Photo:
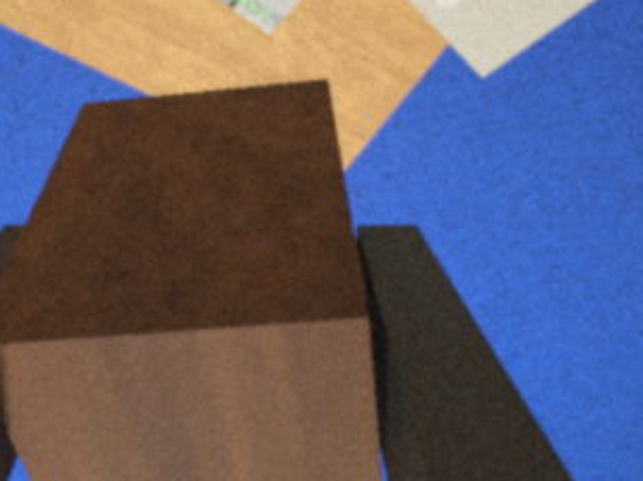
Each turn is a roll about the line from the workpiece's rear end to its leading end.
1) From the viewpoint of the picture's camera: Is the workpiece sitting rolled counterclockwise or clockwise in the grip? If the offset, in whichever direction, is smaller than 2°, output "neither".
Counterclockwise
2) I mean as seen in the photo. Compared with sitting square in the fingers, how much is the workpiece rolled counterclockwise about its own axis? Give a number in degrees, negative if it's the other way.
8
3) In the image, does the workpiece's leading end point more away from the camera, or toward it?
Away
